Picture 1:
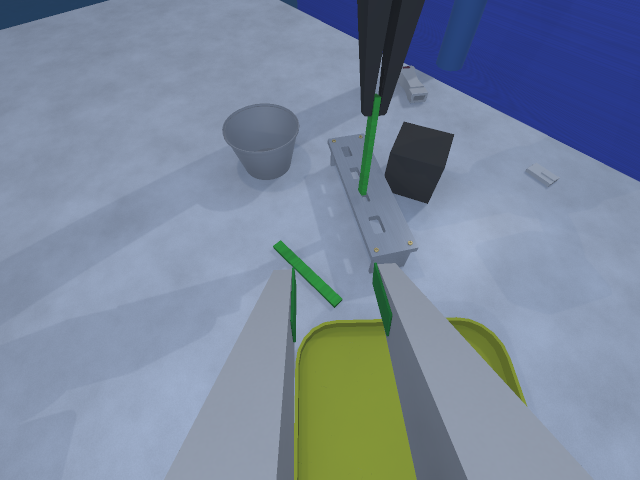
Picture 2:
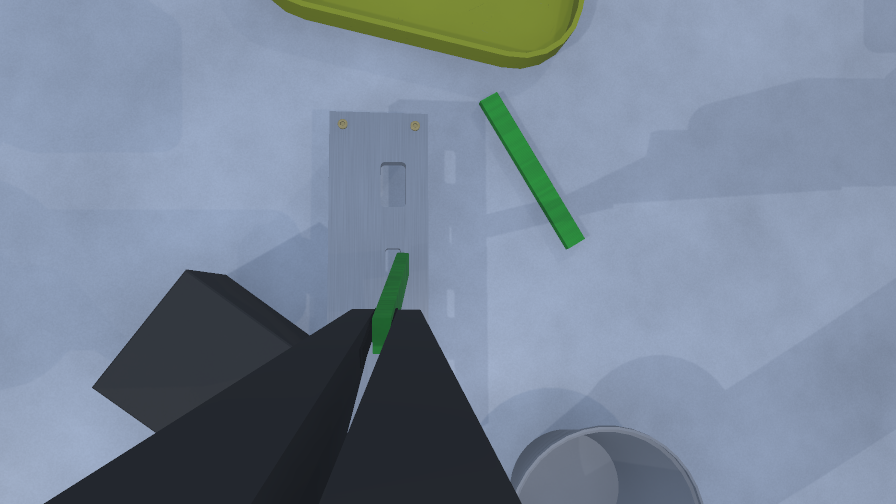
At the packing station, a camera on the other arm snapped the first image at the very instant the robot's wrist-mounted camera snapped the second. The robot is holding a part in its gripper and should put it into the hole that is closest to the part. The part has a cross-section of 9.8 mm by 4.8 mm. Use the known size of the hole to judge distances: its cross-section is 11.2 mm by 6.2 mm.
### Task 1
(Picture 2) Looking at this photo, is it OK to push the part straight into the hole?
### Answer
Not yet. Tilt the part's top 5° right and 16° up in the image, pivoting on its tip. Move the part 3.7 mm left and 1.5 mm up in the image. Then push it straight in.
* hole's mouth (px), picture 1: [365, 197]
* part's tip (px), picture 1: [362, 192]
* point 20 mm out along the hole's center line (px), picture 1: [368, 182]
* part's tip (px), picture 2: [402, 264]
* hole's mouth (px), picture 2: [393, 261]
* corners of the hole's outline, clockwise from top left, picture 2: [385, 248], [400, 248], [400, 275], [385, 275]
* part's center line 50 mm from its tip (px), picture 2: [392, 299]
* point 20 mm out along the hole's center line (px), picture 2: [394, 258]
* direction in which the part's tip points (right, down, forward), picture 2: [0.00, -0.20, 0.98]
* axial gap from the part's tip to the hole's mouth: 6.0 mm
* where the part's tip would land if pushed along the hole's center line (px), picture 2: [402, 265]
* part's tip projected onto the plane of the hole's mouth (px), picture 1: [361, 196]
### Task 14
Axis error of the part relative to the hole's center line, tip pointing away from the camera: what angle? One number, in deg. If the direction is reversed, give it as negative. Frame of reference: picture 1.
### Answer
-17
